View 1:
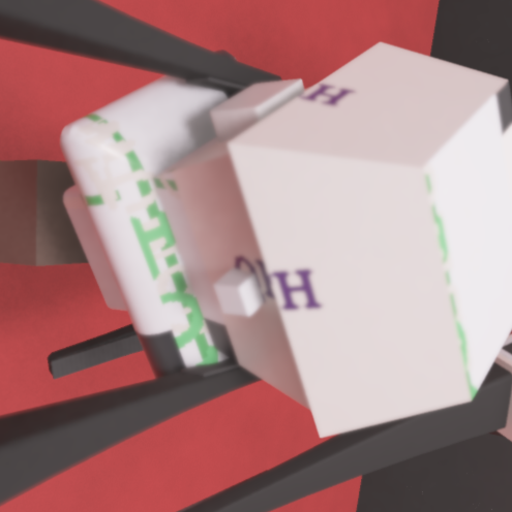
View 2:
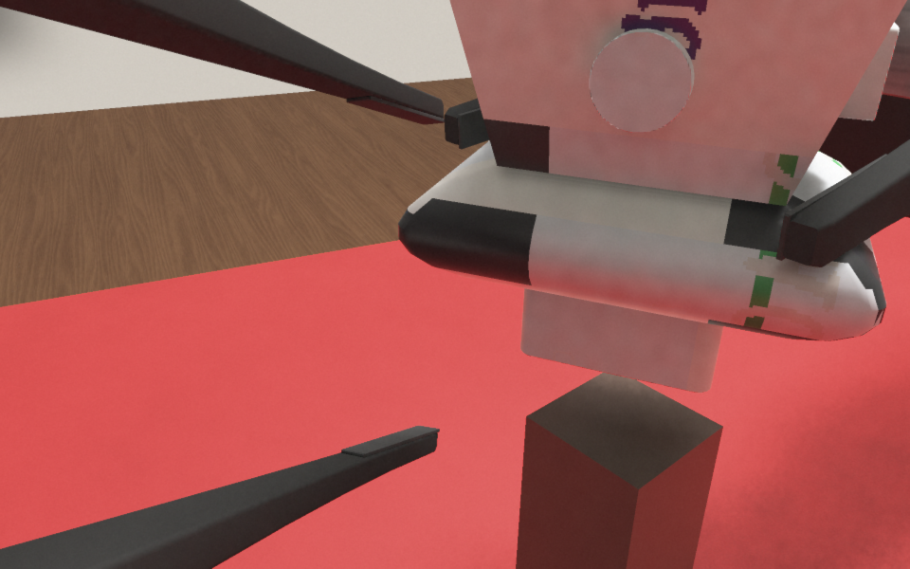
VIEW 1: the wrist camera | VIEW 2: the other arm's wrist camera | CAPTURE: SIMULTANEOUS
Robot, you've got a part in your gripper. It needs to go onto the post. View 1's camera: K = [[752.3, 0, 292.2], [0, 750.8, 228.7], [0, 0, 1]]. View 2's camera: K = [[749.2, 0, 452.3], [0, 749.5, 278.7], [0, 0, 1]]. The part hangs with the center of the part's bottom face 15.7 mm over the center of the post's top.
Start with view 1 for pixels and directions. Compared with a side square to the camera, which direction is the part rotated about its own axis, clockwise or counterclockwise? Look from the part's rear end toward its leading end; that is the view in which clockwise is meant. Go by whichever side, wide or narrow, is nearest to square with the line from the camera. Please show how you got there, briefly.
Across its leading end, its midline runs from (108, 164) to (152, 278)
Square to the camera, that would run from (133, 159) to (129, 287)
So it's rolled about 29° counterclockwise
Final answer: counterclockwise
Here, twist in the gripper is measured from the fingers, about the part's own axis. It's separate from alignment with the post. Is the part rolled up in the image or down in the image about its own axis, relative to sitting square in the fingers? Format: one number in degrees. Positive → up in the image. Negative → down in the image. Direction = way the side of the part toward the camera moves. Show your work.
Across its leading end, its midline runs from (108, 164) to (152, 278)
Square in the fingers, that would run from (131, 159) to (130, 287)
So it's rolled about 27° down in the image
Final answer: -27
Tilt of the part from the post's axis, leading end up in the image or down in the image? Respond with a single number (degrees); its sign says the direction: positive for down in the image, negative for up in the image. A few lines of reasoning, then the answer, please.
Leading end at (131, 223)
50 mm back along its center line: (346, 229)
If it were straight, that would be at (346, 231)
The difference has a component of 1.9 px up in the image
At about 6.23 px/mm, that's 1.9 / 6.23 = 0.3 mm
Its rear end leans asin(0.3 / 50) = 0° that way
Final answer: 0
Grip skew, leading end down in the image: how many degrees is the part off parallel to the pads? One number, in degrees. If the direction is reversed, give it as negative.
0
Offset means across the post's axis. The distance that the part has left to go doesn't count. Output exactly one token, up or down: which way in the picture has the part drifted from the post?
down
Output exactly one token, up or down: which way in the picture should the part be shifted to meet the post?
up
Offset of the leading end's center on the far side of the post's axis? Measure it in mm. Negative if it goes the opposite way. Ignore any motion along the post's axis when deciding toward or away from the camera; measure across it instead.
0.1
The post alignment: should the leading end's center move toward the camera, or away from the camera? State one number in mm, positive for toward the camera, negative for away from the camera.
0.1
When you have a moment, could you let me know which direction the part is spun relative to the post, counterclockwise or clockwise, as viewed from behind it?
Counterclockwise
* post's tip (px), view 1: (80, 213)
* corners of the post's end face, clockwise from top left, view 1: (37, 159), (119, 165), (118, 261), (36, 266)
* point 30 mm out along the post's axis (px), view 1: (183, 216)
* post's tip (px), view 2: (623, 421)
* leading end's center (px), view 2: (626, 329)
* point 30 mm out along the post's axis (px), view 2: (649, 243)
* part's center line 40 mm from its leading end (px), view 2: (665, 47)
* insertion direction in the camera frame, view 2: [-0.01, 0.89, 0.45]
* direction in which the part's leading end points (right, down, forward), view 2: [-0.02, 0.89, 0.46]
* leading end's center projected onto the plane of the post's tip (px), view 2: (614, 415)
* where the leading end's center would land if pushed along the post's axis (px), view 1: (80, 221)
